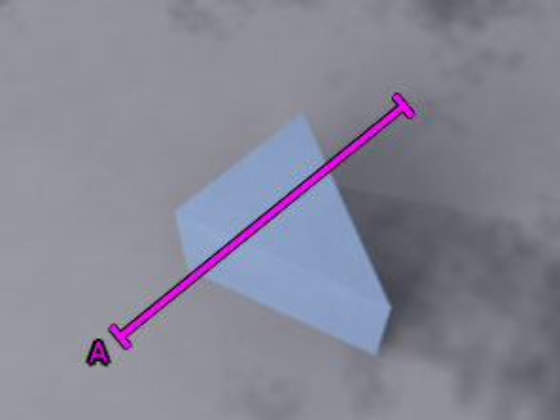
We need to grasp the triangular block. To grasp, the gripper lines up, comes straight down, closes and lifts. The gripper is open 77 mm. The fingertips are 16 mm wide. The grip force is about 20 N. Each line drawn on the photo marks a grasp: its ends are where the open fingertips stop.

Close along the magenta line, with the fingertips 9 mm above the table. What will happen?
It's held firmly, and lifts cleanly.
